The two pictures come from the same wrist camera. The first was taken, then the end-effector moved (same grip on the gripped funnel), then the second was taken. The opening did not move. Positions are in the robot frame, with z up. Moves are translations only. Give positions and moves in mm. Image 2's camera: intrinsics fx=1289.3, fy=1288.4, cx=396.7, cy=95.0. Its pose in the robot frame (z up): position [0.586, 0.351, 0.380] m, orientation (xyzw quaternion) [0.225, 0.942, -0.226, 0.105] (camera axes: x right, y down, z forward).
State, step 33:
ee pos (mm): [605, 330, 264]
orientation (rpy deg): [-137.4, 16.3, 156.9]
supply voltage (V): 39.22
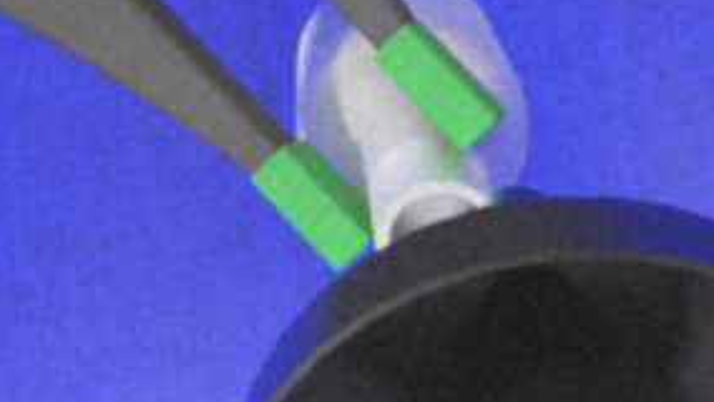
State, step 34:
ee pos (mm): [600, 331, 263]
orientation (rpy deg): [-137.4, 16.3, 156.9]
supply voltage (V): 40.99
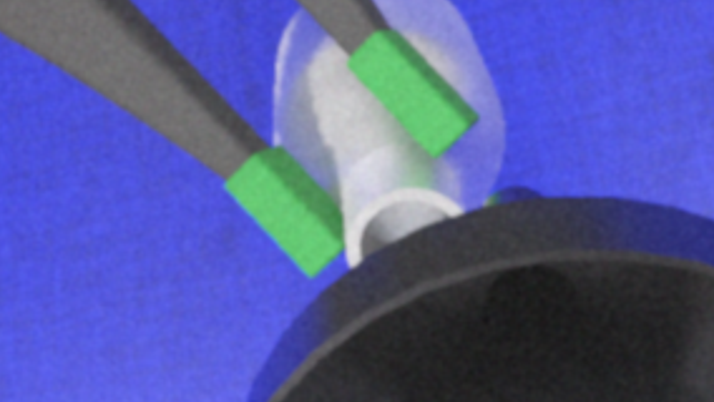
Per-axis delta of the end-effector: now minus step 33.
[-5, 1, -1]
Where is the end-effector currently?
[600, 331, 263]
